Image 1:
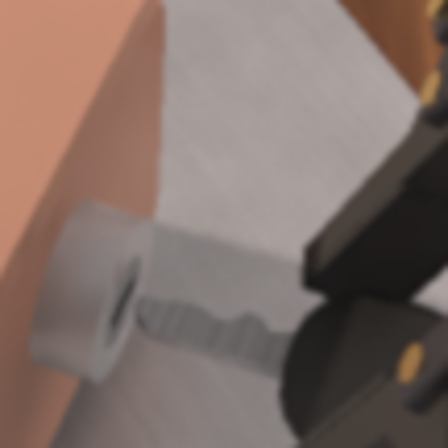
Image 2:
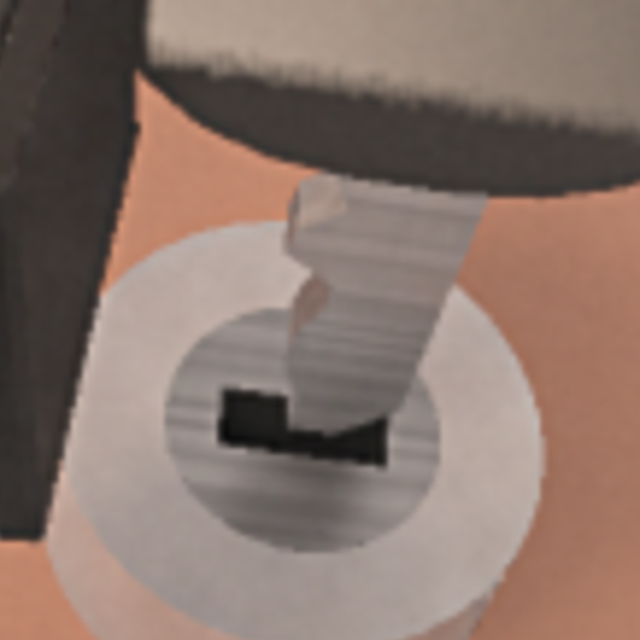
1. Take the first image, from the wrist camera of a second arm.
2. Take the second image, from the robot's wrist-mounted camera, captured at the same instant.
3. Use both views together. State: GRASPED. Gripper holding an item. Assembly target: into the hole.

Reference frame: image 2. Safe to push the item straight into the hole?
Yes. It's lined up and straight, so guide it straight in.
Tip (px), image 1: (136, 305)
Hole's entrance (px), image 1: (123, 301)
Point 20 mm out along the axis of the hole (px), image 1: (262, 346)
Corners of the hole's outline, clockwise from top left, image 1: (133, 271), (133, 284), (111, 331), (112, 318)
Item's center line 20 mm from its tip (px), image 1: (276, 349)
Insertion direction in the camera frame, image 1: [-0.94, -0.30, 0.16]
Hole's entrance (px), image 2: (303, 427)
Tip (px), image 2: (311, 407)
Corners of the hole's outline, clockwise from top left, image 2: (221, 385), (389, 409), (386, 468), (216, 445)
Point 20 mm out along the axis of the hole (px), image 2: (388, 198)
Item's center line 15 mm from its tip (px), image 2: (372, 237)
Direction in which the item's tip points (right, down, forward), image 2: [-0.25, 0.56, 0.79]
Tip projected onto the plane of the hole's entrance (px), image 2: (304, 427)
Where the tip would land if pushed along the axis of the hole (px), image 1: (122, 301)
